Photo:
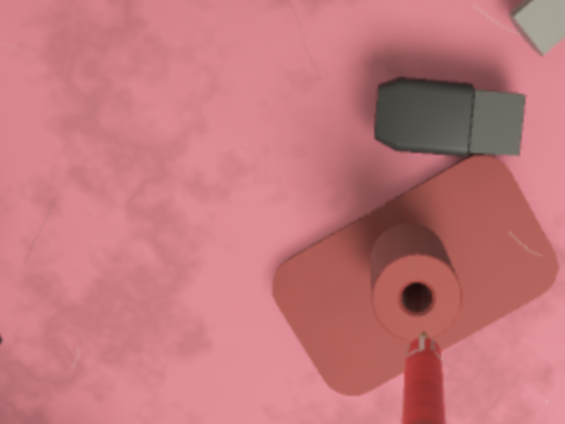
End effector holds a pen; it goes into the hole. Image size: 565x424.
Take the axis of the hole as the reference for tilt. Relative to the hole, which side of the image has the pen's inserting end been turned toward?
Right
